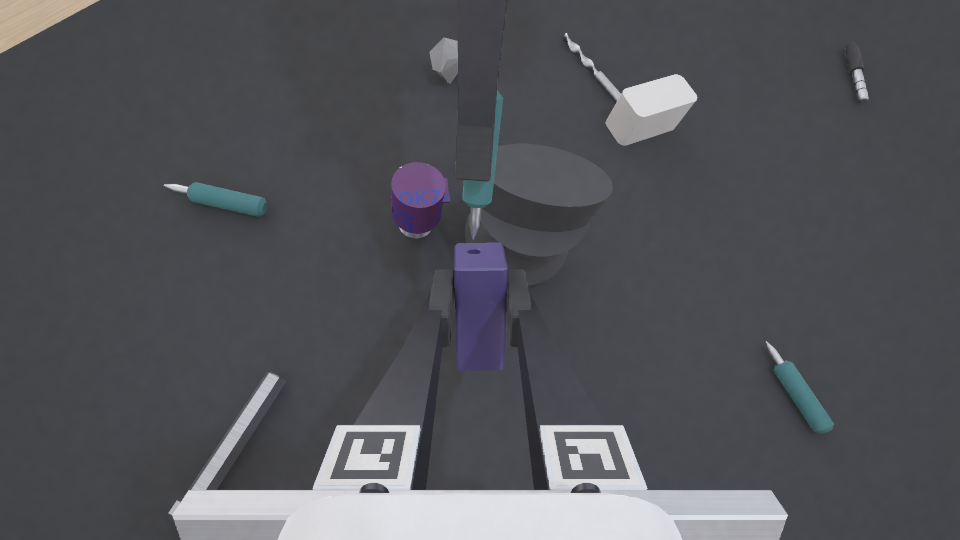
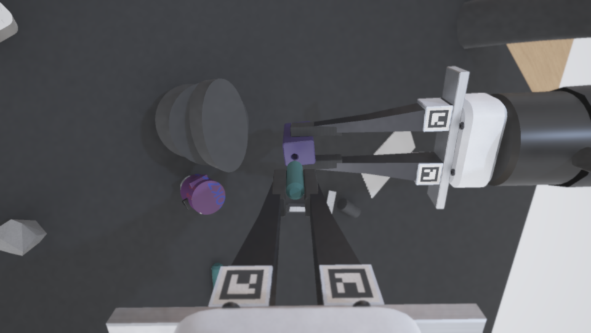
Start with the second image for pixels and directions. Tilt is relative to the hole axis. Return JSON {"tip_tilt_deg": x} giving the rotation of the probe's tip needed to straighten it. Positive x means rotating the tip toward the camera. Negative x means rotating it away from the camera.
{"tip_tilt_deg": 5}

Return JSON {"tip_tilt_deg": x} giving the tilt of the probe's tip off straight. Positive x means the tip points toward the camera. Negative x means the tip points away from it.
{"tip_tilt_deg": -5}

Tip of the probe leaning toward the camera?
No
